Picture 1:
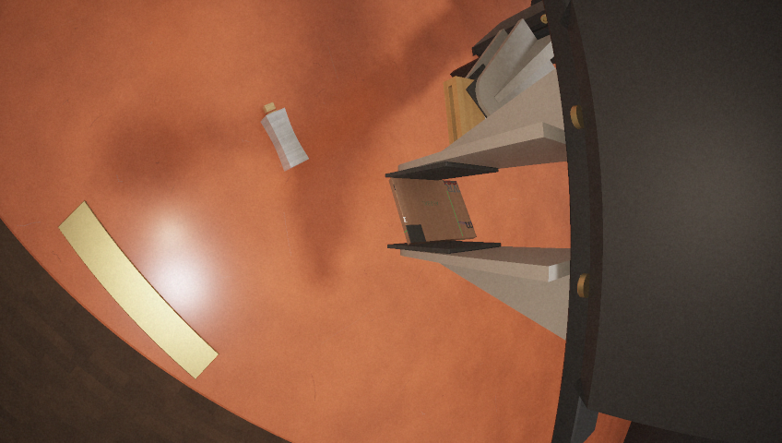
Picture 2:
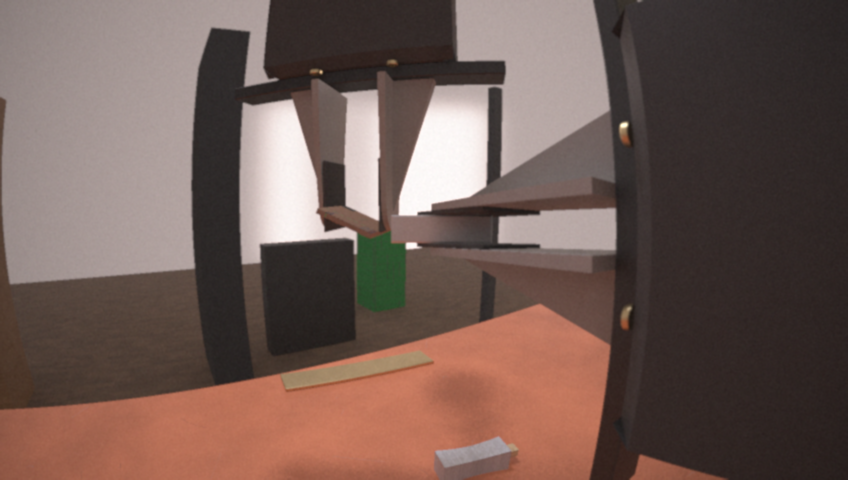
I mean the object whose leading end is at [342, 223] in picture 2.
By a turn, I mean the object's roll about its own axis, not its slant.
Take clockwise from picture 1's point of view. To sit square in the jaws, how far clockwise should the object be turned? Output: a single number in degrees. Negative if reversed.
24
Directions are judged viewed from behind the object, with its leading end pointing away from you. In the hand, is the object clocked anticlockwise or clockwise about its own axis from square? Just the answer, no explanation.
Anticlockwise
